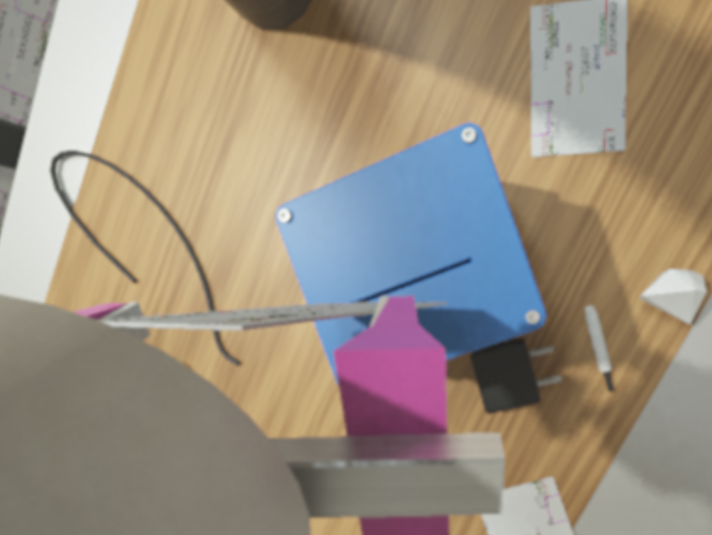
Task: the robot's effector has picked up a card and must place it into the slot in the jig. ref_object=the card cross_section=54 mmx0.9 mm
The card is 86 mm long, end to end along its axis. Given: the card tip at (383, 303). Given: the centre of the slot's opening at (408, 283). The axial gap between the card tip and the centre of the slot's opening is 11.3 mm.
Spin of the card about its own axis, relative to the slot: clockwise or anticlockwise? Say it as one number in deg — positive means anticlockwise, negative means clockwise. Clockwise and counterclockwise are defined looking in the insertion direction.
-19
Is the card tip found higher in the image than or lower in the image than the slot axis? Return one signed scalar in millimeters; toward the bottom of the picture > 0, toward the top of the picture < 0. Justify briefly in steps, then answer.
Tip at (383, 303), slot at (408, 283)
Gap along the axis ≈ 11.3 mm
Pushed straight in, it lands at (391, 302)
Its miss has a component of 18.7 px toward the bottom of the picture
Scale that way ≈ 2.43 px/mm
Offset = 18.7 / 2.43 = 7.7 mm
=> 7.7
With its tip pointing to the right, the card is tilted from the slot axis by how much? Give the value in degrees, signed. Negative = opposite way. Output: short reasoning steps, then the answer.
Tip at (383, 303)
50 mm back along its center line: (285, 312)
If it were straight, that would be at (328, 311)
The difference has a component of 47.4 px to the left
At about 3.41 px/mm, that's 47.4 / 3.41 = 13.9 mm
Its tail end leans asin(13.9 / 50) = 16° that way, so its tip points to the right
=> 16
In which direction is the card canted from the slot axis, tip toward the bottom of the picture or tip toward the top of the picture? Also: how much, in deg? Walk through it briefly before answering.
Tip at (383, 303)
50 mm back along its center line: (285, 312)
If it were straight, that would be at (328, 311)
The difference has a component of 1.8 px toward the bottom of the picture
At about 3.63 px/mm, that's 1.8 / 3.63 = 0.5 mm
Its tail end leans asin(0.5 / 50) = 1° that way, so its tip points toward the top of the picture
=> 1° up
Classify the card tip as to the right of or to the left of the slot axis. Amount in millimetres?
7.3 mm left
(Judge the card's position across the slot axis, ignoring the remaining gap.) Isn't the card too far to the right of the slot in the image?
No
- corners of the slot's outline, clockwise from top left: (351, 303), (468, 259), (469, 262), (352, 306)
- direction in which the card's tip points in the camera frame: [0.42, -0.10, 0.90]
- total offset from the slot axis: 10.6 mm
